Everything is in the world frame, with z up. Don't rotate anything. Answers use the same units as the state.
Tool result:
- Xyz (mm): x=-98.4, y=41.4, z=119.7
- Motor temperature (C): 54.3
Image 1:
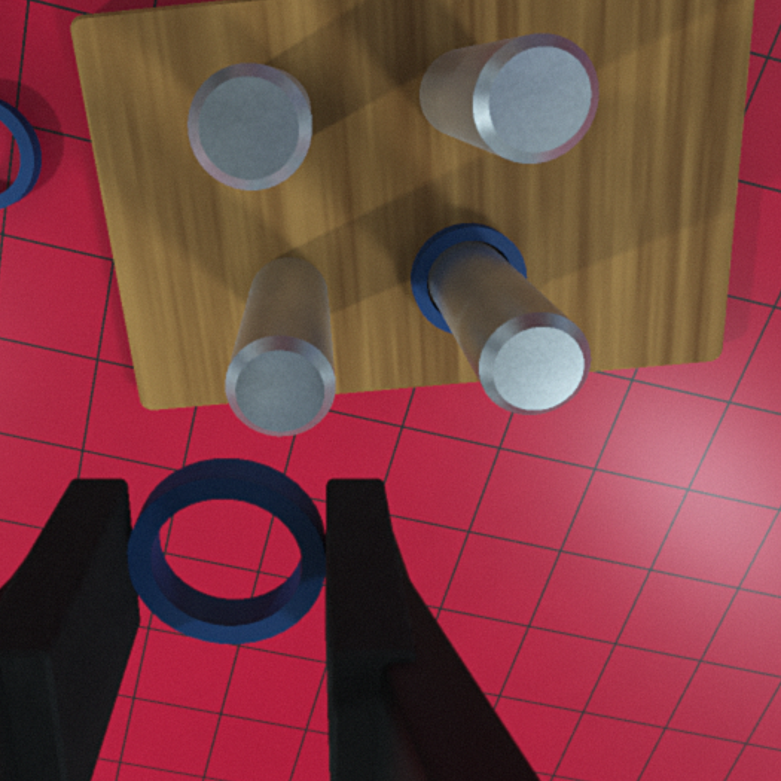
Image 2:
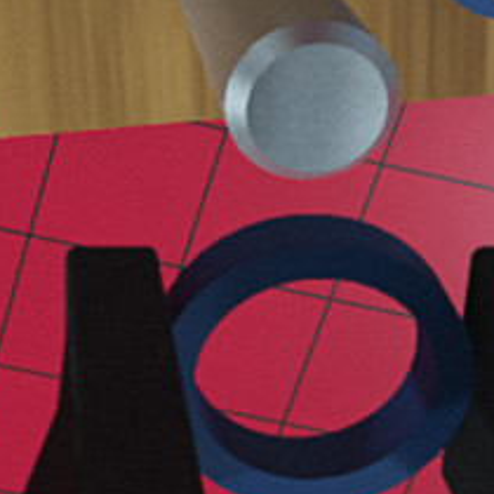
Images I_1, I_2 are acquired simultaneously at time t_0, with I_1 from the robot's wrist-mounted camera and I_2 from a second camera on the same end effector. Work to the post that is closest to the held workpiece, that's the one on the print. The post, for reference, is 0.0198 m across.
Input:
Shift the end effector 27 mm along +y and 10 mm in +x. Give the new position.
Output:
x=-88.4, y=68.4, z=119.7
